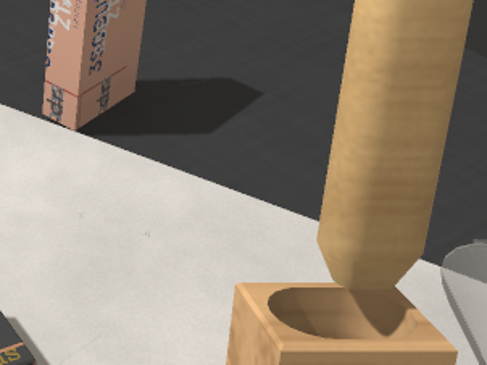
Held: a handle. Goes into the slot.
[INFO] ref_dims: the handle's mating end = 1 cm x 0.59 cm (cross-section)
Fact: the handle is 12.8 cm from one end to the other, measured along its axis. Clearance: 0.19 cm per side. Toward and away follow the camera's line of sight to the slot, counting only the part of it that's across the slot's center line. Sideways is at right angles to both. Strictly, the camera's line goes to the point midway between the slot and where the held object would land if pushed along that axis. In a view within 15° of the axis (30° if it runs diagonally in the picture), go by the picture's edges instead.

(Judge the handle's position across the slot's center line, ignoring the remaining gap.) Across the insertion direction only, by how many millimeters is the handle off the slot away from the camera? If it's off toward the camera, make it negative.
+4 mm
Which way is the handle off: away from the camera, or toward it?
away
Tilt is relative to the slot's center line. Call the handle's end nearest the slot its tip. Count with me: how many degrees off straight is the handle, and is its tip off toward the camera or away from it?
2 degrees, away from the camera.
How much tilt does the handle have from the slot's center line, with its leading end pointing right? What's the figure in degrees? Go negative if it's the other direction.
-1
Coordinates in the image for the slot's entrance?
(340, 312)
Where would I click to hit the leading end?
(362, 280)
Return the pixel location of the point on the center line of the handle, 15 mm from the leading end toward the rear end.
(387, 143)
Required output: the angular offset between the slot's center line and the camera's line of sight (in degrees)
62
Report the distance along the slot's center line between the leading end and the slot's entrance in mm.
2 mm
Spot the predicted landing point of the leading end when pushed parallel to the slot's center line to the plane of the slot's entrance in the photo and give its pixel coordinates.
(360, 296)
